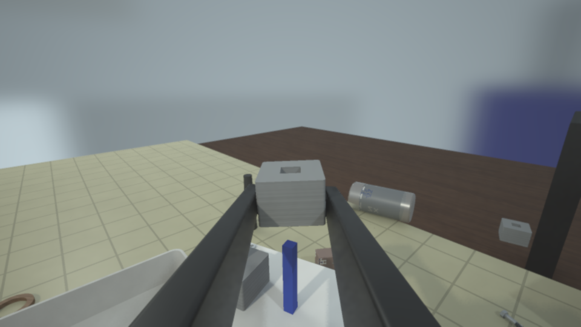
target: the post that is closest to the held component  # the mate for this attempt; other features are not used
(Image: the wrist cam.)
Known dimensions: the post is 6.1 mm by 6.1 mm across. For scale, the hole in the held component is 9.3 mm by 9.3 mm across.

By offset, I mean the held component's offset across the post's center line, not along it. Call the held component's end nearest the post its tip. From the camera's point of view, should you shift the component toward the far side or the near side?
The far side
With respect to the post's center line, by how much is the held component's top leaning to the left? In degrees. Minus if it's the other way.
2
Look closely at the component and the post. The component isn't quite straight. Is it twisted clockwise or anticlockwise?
anticlockwise
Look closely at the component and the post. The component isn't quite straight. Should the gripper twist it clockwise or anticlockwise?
clockwise
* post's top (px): (289, 244)
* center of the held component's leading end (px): (292, 211)
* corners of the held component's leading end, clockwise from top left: (265, 199), (319, 197), (325, 225), (258, 227)
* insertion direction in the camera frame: [0.01, 0.95, 0.30]
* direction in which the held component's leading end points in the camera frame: [0.05, 0.95, 0.29]
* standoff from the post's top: 23.3 mm
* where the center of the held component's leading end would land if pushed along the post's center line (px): (292, 252)
